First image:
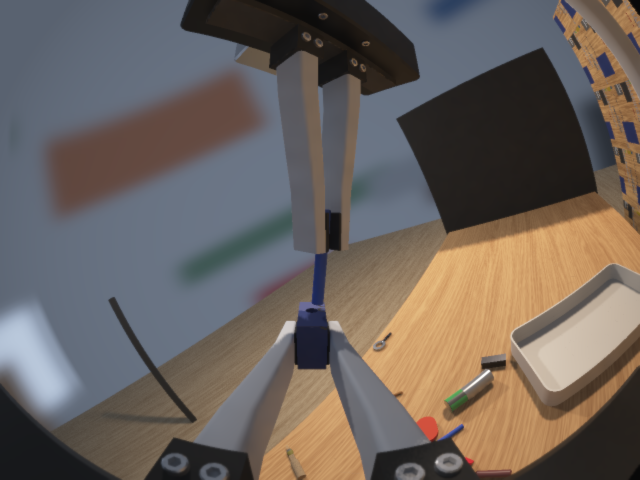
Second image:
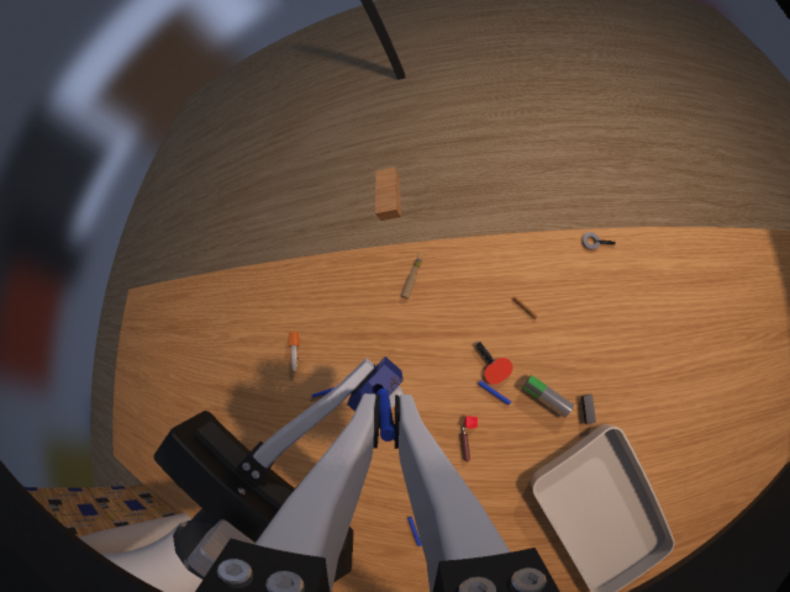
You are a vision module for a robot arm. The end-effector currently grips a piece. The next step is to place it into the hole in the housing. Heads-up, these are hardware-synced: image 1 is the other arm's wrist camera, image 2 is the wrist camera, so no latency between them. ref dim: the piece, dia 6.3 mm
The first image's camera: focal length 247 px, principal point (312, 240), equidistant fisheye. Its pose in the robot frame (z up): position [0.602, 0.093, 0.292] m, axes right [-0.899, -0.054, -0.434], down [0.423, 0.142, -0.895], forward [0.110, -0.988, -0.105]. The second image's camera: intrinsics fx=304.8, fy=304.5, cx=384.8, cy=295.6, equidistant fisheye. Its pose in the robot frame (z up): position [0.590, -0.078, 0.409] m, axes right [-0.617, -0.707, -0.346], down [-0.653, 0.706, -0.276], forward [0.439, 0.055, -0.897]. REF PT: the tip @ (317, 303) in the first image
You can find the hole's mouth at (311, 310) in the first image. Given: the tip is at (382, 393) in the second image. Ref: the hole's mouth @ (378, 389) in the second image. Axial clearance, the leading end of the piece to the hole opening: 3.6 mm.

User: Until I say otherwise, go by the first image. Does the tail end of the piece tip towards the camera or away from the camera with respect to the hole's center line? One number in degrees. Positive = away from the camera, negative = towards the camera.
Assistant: 1

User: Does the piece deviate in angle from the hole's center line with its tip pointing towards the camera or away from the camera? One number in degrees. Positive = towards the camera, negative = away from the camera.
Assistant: 1

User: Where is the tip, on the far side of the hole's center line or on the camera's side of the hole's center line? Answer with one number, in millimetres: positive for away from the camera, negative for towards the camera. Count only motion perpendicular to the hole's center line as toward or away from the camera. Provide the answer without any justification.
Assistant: 1.0

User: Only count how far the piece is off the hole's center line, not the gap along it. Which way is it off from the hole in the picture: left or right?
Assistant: Right

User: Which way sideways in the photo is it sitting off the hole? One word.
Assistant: right

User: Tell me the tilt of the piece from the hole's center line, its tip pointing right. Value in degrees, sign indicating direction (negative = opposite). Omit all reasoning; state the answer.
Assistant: -4
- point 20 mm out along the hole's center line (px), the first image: (311, 274)
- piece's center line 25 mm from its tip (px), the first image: (321, 257)
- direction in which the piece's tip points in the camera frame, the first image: [-0.07, 0.99, 0.09]
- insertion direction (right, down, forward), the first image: [0.00, 0.99, 0.10]
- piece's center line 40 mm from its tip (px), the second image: (386, 425)
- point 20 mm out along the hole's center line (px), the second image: (376, 401)
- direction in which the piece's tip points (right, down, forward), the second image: [-0.05, -0.04, 1.00]
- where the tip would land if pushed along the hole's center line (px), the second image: (383, 391)
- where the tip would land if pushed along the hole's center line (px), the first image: (317, 309)
